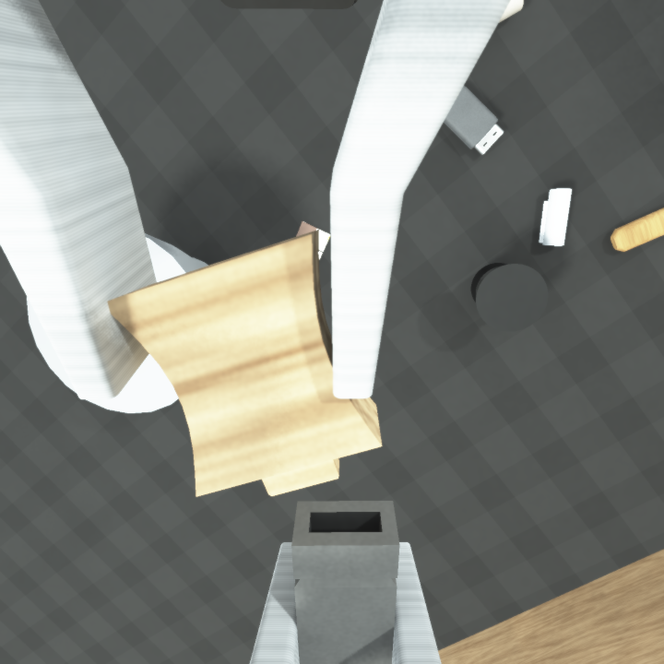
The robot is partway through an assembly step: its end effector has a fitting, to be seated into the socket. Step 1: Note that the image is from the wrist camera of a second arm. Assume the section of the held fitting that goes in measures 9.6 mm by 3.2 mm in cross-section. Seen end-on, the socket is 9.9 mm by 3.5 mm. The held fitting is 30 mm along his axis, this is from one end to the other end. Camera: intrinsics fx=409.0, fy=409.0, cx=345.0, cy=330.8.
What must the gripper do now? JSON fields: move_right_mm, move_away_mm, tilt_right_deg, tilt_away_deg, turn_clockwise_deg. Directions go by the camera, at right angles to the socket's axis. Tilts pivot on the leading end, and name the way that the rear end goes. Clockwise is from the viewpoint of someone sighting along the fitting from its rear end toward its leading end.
{"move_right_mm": 5.2, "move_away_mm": -0.6, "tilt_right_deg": 17, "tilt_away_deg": -7, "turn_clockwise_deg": 0}
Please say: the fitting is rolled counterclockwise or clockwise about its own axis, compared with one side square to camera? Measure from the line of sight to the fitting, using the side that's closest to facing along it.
Clockwise
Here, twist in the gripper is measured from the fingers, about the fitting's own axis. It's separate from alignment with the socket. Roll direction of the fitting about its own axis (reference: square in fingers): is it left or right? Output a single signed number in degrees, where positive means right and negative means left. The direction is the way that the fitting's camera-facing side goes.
-1
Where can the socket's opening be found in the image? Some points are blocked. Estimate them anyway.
x=345, y=521
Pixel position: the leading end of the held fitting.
x=305, y=480
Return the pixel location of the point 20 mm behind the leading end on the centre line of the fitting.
x=250, y=343
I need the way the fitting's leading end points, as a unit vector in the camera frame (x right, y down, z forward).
[0.30, 0.91, 0.27]
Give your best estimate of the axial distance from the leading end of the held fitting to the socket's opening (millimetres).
7.1
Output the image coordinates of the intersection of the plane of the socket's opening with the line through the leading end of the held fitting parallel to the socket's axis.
x=307, y=520
